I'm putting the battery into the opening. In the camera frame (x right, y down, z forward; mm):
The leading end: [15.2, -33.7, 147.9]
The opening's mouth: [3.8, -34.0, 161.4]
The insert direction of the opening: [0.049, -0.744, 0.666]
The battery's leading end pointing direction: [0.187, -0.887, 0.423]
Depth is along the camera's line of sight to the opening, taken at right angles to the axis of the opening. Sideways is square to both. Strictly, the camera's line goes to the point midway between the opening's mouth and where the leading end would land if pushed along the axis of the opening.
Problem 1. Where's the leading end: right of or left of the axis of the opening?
right

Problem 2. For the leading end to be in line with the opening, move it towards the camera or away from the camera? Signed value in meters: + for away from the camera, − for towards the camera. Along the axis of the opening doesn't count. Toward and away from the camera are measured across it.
0.0095

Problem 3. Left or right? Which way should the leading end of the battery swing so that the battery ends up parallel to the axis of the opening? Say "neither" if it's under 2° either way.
left

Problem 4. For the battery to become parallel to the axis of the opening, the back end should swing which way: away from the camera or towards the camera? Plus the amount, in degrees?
16° towards
